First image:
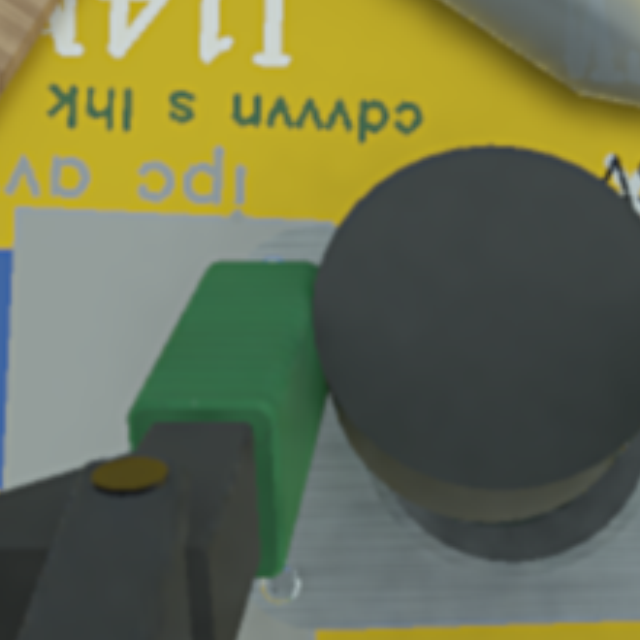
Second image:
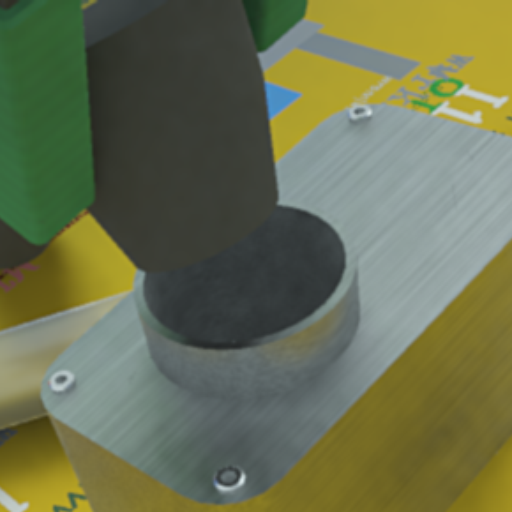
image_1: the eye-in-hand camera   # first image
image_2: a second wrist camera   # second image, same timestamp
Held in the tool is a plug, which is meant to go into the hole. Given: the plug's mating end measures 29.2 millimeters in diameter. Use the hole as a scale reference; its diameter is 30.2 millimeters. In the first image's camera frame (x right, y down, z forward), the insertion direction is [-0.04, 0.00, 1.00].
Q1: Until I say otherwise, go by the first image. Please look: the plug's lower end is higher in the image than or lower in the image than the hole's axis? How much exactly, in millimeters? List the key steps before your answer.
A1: Leading end at (477, 413), hole at (513, 422)
Gap along the axis ≈ 9.9 mm
Pushed straight in, it lands at (474, 408)
Its miss has a component of 13.7 px toward the top of the picture
Scale that way ≈ 9.31 px/mm
Offset = 13.7 / 9.31 = 1.5 mm
Final answer: higher, 1.5 mm

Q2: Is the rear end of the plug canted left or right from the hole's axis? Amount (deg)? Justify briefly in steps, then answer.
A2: Leading end at (477, 413)
20 mm back along its center line: (490, 348)
If it were straight, that would be at (485, 426)
The difference has a component of 5.4 px right
At about 11.24 px/mm, that's 5.4 / 11.24 = 0.5 mm
Its rear end leans asin(0.5 / 20) = 1° that way, so its leading end points left
Final answer: right, 1°

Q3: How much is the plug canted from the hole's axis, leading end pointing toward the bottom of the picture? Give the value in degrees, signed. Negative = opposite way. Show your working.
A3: Leading end at (477, 413)
20 mm back along its center line: (490, 348)
If it were straight, that would be at (485, 426)
The difference has a component of 77.5 px toward the top of the picture
At about 11.25 px/mm, that's 77.5 / 11.25 = 6.9 mm
Its rear end leans asin(6.9 / 20) = 20° that way, so its leading end points toward the bottom of the picture
Final answer: 20
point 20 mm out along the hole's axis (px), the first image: (525, 435)
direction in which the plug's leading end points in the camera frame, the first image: [-0.07, 0.35, 0.94]
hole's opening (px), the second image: (242, 269)
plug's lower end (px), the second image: (204, 227)
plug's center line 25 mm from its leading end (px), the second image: (125, 49)
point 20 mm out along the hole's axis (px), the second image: (220, 149)
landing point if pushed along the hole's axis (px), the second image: (215, 282)

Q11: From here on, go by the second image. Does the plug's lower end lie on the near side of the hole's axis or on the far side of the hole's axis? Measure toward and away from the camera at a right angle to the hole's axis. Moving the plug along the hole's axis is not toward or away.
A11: near side
